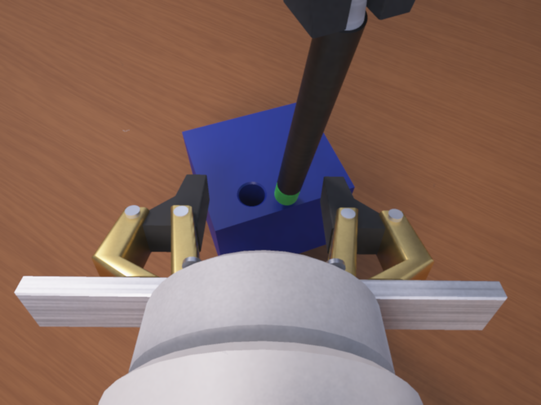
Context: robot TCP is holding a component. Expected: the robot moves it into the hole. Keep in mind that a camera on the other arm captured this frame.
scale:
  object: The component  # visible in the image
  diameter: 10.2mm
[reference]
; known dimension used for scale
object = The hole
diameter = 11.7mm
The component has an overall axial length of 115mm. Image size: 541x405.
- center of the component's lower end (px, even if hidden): (286, 195)
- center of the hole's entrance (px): (251, 194)
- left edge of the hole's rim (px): (238, 193)
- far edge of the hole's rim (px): (252, 183)
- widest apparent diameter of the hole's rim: 27 px
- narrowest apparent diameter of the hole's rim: 22 px
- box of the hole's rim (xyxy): [238, 183, 265, 205]
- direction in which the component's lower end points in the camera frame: [-0.09, 0.38, 0.92]
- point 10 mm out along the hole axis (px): (251, 181)
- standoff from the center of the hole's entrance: 3.9 mm
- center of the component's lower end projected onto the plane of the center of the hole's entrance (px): (285, 199)
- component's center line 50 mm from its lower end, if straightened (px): (295, 112)
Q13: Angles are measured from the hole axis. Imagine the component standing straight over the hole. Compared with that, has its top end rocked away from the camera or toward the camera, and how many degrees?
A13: Toward the camera, 9 degrees.
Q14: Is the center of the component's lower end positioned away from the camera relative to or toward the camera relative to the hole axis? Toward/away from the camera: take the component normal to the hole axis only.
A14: toward
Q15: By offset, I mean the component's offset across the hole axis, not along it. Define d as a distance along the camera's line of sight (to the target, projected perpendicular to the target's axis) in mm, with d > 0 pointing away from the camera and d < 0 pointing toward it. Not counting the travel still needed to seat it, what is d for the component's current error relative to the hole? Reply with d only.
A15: -2.2
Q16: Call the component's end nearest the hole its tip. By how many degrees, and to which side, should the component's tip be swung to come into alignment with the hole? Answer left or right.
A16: 4 degrees, right
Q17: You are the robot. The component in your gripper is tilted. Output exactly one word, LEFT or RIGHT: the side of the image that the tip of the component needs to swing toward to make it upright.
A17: RIGHT
